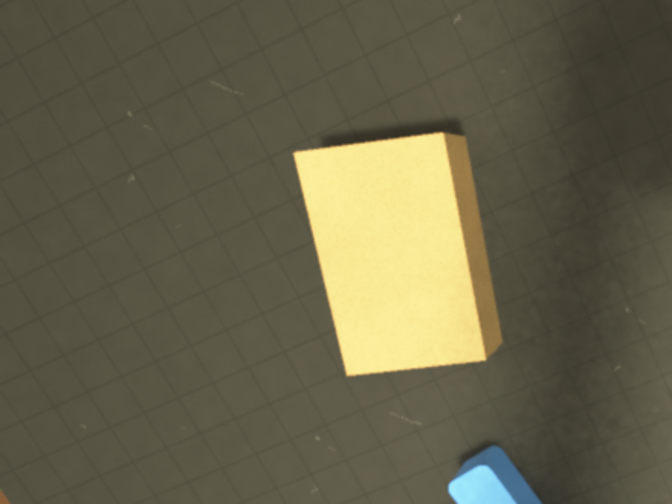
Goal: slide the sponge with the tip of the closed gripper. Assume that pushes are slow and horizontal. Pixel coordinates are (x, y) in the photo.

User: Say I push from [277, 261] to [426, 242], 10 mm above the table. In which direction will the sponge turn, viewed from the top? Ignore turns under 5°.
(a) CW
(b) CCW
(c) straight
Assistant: a
